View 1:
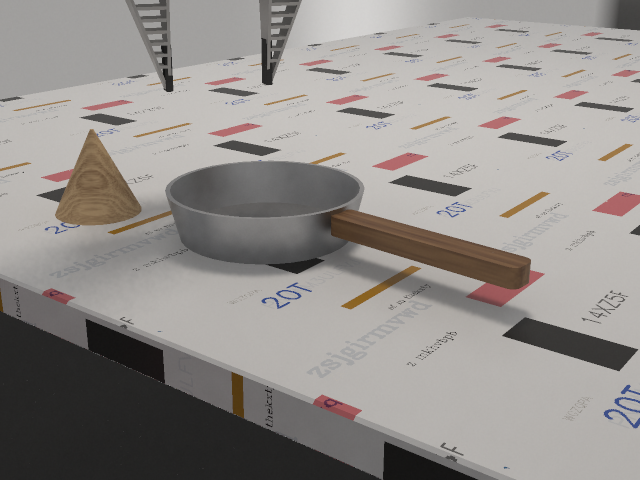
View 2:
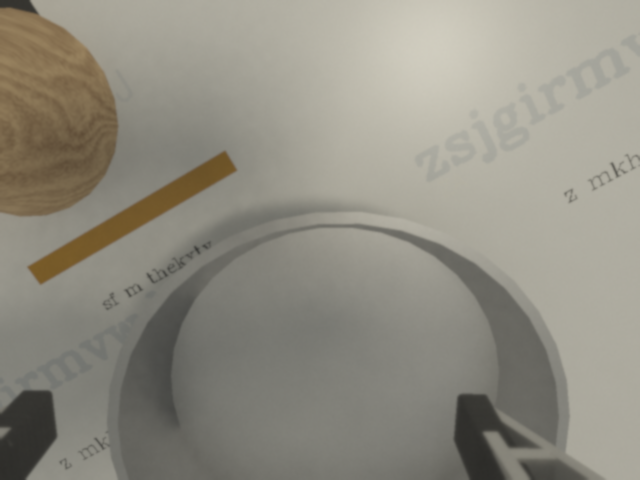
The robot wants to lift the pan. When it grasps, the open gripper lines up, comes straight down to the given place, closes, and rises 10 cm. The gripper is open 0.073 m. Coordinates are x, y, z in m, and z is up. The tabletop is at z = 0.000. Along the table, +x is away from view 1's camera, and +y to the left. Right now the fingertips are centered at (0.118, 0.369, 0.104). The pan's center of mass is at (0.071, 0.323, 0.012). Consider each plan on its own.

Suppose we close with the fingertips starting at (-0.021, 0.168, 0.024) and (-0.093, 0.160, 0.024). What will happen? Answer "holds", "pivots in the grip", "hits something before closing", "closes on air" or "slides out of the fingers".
slides out of the fingers

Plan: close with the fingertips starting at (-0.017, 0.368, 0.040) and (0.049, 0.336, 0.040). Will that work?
No.
